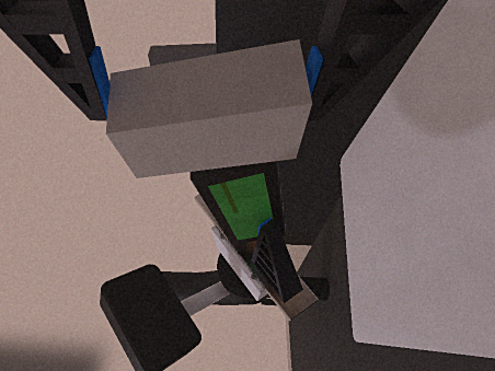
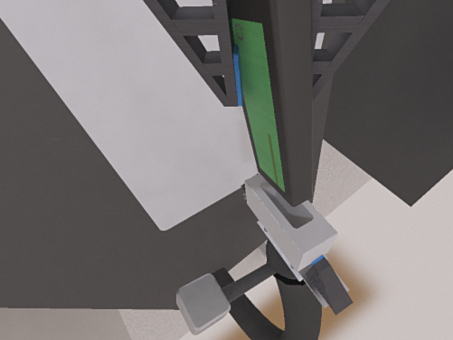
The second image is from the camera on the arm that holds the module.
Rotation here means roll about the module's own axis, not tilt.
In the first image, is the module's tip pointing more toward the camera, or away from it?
Toward
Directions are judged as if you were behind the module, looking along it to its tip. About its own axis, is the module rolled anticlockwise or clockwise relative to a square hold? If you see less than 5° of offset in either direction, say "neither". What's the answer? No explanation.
Anticlockwise
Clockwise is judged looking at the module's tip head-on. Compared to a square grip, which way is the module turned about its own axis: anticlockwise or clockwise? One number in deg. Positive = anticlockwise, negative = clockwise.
-30
